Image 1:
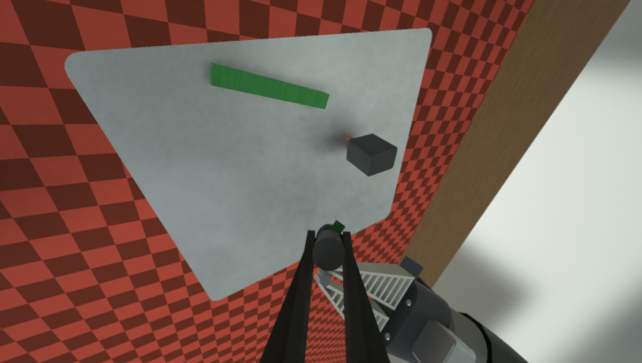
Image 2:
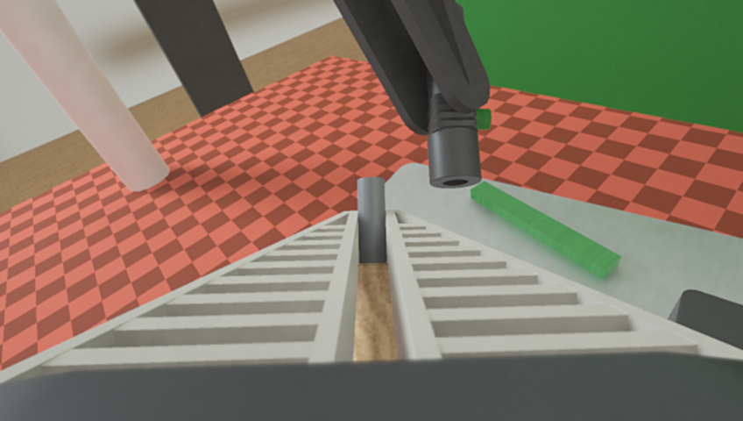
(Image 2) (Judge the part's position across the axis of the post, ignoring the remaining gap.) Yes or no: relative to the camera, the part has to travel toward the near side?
Yes

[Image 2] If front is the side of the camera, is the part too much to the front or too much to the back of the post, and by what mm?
Too much to the back, 19.8 mm.

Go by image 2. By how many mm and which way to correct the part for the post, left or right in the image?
26.6 mm left

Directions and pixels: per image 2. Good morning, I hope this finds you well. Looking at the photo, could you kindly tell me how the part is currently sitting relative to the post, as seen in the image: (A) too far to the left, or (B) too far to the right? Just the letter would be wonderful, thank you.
B

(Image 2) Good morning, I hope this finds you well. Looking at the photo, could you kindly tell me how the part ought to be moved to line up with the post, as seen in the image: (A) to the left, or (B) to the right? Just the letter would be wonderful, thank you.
A
